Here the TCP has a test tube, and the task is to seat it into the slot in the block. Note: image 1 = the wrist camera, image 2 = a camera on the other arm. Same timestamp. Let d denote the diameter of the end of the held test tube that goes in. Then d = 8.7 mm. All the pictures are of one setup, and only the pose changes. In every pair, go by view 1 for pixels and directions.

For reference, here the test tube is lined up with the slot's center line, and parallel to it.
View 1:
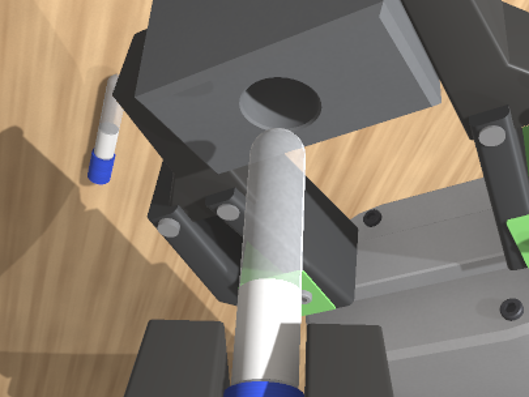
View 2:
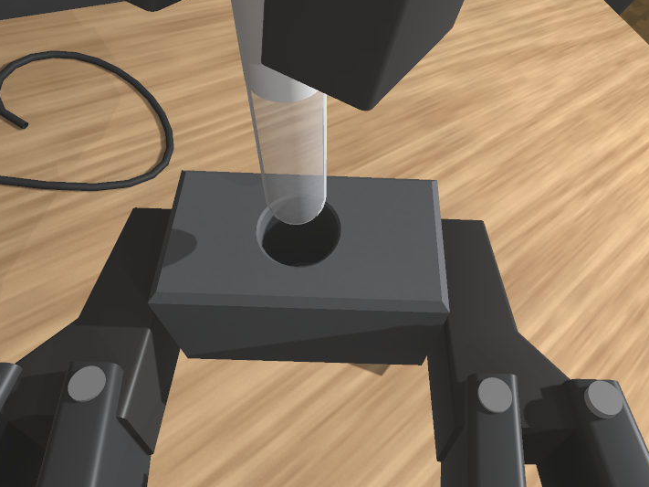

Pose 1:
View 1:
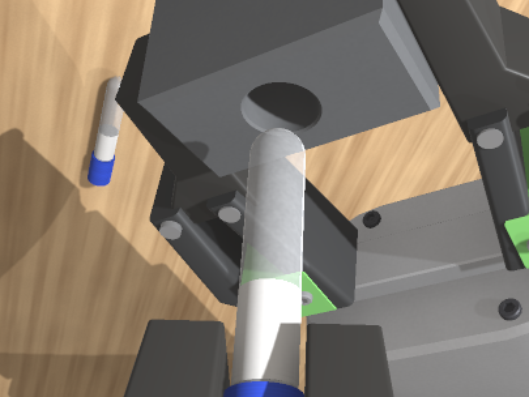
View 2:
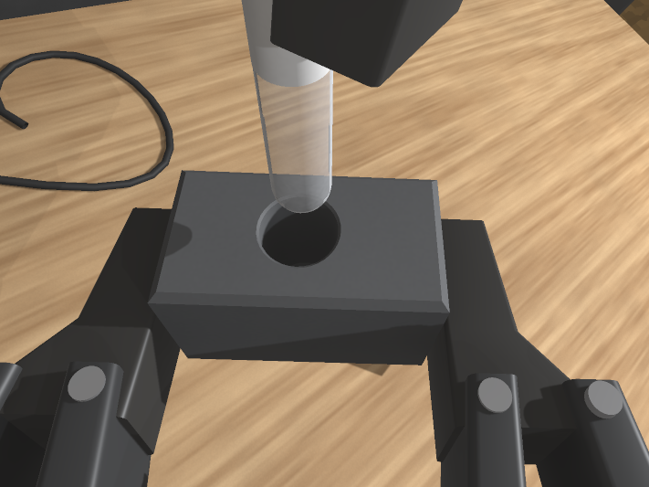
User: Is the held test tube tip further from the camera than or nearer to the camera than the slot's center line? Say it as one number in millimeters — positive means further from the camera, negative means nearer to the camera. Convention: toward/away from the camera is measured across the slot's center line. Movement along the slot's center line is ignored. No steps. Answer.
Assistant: -1.7

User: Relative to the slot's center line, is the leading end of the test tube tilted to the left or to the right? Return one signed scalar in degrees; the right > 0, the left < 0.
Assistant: 0.3

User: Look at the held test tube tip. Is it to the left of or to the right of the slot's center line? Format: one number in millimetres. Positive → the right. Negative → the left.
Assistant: -0.2

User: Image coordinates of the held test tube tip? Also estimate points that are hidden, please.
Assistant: [278, 134]

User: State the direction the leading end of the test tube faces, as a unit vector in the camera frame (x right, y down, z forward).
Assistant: [0.02, -0.86, 0.52]
